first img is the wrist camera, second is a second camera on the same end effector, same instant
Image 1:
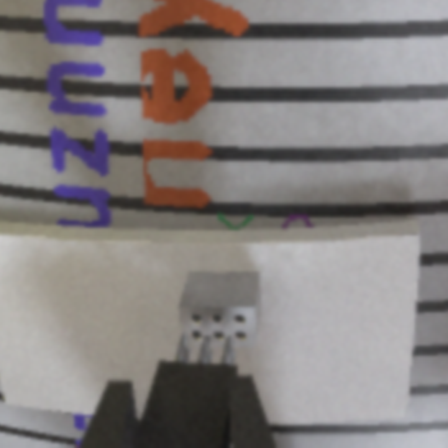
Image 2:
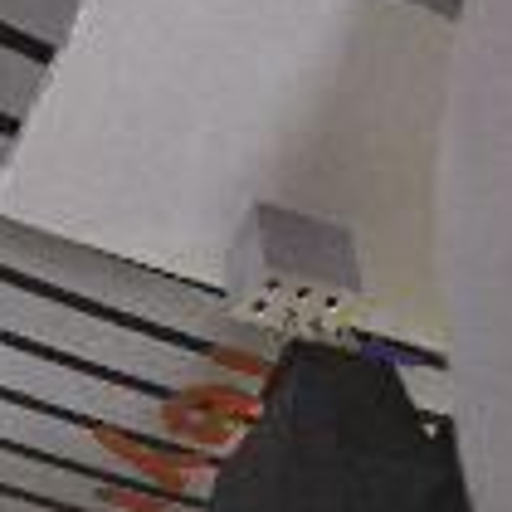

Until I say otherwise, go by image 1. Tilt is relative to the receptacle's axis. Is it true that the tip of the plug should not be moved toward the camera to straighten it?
Yes
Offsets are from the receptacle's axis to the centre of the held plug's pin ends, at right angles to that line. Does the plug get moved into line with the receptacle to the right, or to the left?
right
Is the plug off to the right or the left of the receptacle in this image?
The left
